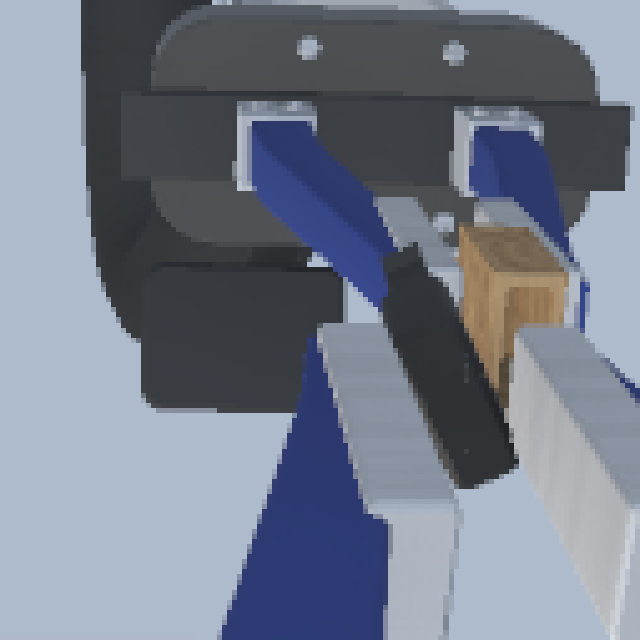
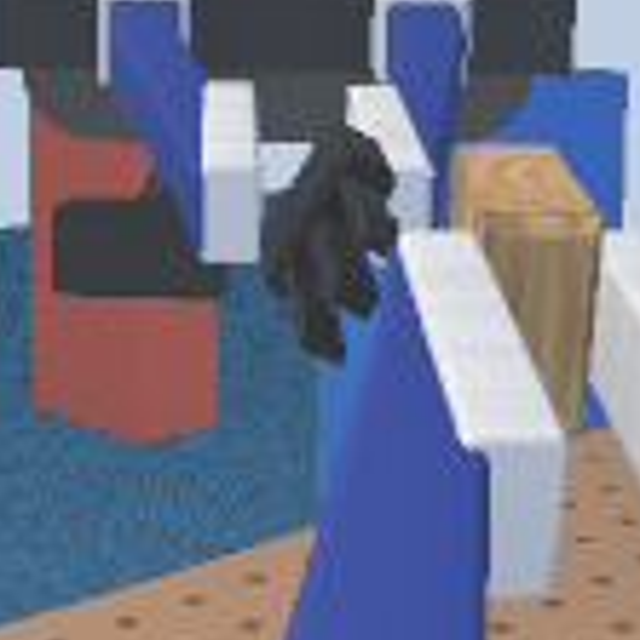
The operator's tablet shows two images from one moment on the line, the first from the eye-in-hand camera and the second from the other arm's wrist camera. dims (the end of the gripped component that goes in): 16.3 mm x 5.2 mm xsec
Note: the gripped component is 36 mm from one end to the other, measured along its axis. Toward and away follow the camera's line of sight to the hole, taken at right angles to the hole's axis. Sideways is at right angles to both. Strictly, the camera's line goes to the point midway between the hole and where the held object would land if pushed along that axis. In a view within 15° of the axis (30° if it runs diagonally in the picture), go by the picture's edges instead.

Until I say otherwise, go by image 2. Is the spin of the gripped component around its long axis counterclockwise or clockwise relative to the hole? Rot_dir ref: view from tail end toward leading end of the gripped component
counterclockwise

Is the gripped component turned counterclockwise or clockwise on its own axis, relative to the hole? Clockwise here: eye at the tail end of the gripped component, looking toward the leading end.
counterclockwise

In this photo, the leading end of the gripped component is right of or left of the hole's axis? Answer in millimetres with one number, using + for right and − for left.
-16

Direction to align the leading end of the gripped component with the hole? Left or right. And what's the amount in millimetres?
16 mm right

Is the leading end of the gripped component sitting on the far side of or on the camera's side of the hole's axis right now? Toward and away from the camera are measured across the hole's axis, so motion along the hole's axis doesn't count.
far side

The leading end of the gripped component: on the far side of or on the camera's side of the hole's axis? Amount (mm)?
1 mm to the far side

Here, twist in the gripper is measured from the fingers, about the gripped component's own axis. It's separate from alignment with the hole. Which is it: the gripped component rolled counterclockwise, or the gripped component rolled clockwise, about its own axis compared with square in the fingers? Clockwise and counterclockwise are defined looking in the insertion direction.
counterclockwise

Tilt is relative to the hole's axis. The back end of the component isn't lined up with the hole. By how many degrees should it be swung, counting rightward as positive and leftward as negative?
+2°

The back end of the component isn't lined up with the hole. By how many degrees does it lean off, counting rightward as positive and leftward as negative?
-2°
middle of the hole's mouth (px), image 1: x=524, y=350
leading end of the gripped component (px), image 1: x=421, y=298
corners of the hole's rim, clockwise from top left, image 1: x=507, y=286, x=555, y=287, x=541, y=411, x=494, y=411
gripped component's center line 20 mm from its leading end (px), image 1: x=439, y=353
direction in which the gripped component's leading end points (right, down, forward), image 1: [0.08, -0.33, 0.94]
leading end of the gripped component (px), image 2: x=354, y=301
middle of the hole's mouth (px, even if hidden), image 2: x=496, y=242
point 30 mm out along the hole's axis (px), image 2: x=457, y=162
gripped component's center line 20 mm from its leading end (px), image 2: x=332, y=237
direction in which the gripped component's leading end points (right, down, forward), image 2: [0.01, 0.35, -0.94]
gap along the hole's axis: 1 mm
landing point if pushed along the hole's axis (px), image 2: x=354, y=303
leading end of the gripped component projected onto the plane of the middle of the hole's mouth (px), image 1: x=420, y=297
